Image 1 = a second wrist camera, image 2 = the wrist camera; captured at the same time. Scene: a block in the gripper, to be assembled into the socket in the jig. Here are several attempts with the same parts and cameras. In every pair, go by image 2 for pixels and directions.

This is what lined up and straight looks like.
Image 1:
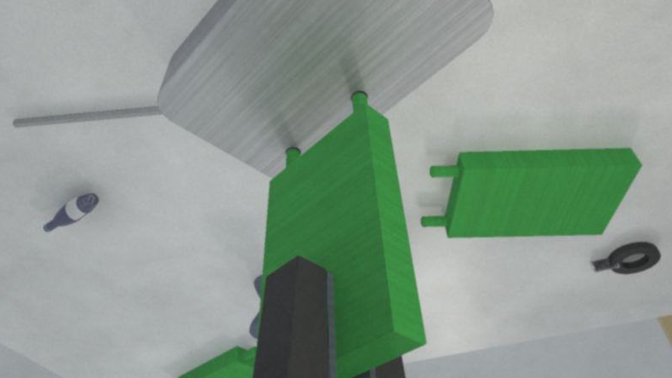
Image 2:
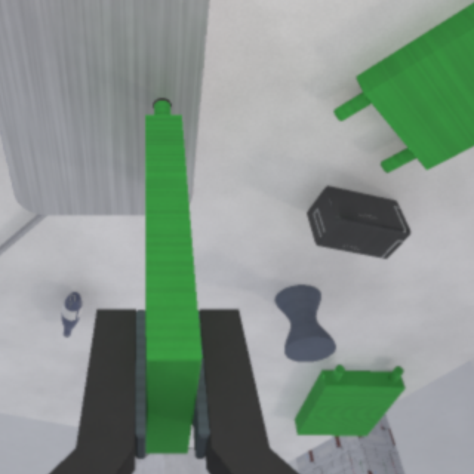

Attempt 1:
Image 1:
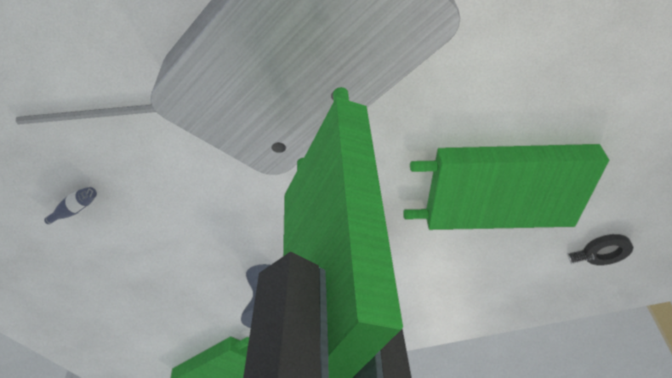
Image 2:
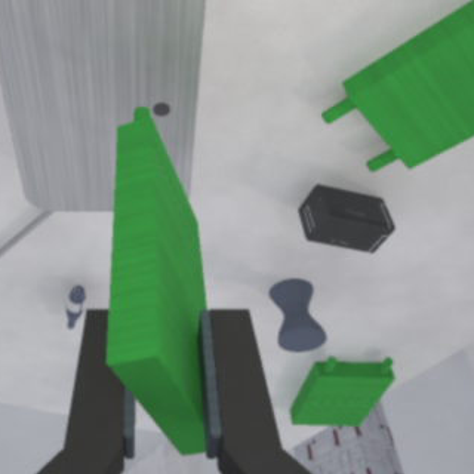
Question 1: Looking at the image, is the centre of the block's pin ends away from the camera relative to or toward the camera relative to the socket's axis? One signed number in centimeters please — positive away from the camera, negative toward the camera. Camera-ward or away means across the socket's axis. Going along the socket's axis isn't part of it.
-0.75
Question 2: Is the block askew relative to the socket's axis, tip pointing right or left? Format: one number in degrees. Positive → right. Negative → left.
0
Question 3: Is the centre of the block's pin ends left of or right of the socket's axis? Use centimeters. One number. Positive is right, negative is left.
-0.03
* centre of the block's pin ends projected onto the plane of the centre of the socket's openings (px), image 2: (159, 130)
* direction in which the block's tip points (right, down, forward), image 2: [-0.01, -0.66, 0.75]

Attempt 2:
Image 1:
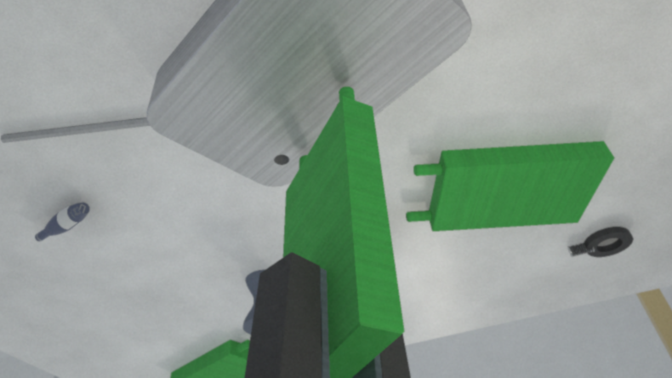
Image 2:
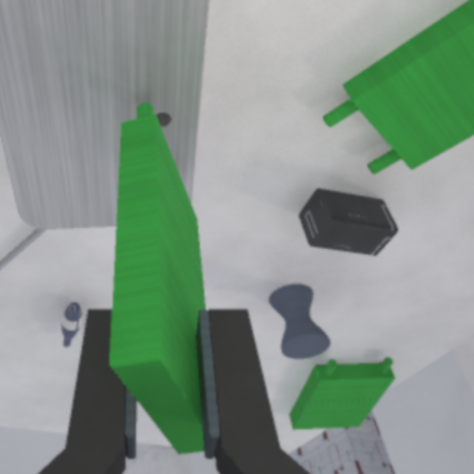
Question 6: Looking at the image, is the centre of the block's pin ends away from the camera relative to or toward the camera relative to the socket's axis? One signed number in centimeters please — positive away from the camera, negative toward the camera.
-0.67
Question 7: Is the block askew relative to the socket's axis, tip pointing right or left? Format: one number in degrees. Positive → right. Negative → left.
3
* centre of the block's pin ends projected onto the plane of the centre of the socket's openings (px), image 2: (160, 143)
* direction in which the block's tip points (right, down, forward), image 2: [0.00, -0.68, 0.74]

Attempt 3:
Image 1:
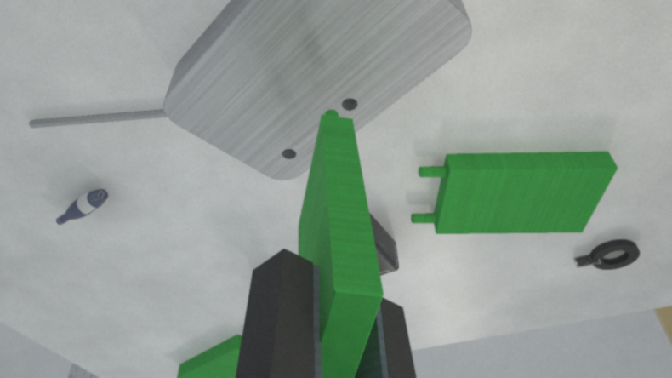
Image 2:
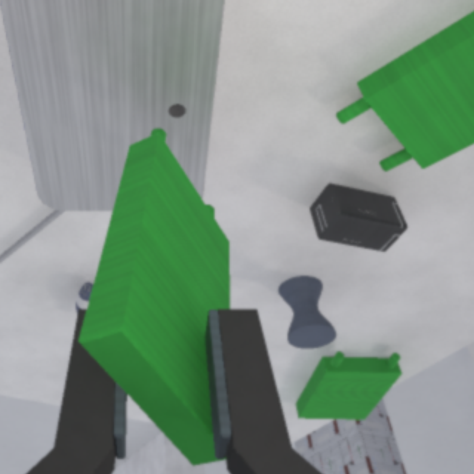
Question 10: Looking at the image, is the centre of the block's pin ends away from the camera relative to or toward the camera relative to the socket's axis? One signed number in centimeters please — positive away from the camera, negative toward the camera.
0.07
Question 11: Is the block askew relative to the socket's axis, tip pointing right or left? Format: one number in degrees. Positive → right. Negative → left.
6
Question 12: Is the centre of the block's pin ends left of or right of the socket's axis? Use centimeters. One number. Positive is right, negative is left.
0.24
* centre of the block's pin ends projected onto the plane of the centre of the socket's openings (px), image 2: (182, 150)
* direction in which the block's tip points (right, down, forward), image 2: [0.12, -0.55, 0.83]

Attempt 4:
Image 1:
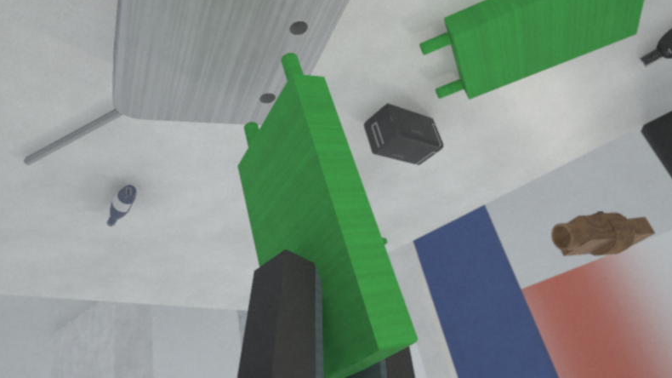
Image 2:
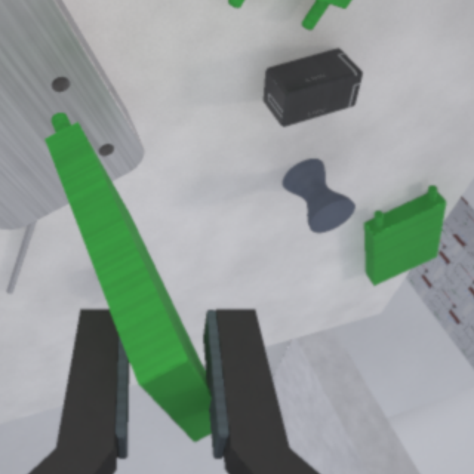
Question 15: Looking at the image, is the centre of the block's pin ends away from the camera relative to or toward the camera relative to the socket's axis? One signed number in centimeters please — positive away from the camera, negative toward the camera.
0.34
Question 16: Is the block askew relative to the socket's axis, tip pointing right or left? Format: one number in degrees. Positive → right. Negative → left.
-4
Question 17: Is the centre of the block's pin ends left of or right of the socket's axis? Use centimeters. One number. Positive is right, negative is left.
-0.48
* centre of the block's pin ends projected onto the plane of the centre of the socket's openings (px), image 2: (73, 132)
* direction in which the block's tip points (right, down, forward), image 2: [-0.36, -0.65, 0.67]

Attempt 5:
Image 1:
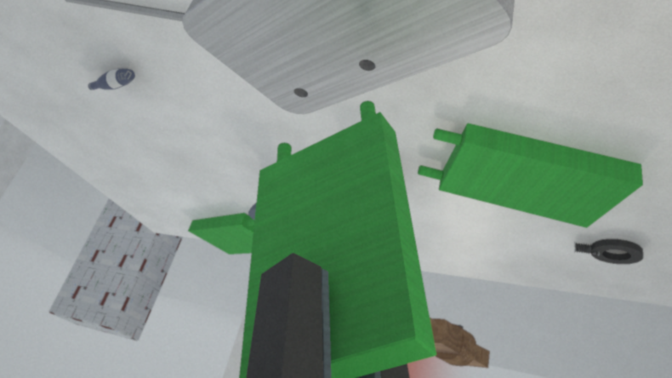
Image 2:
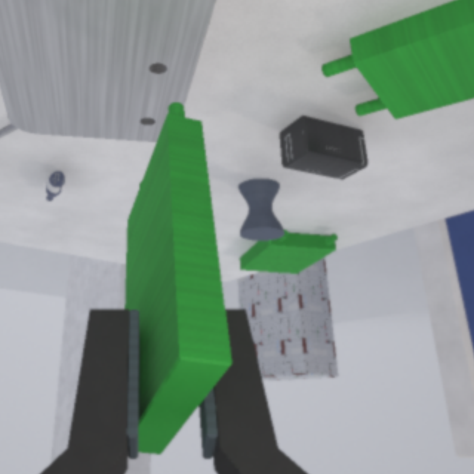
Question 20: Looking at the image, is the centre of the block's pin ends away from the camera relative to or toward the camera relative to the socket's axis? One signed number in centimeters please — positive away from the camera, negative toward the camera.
0.04
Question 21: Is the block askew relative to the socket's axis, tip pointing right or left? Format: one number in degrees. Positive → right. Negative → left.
-2
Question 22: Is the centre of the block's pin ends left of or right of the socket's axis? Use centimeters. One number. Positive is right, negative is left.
0.29
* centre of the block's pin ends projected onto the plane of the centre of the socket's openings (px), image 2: (161, 98)
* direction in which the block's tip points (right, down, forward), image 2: [0.00, -0.68, 0.74]
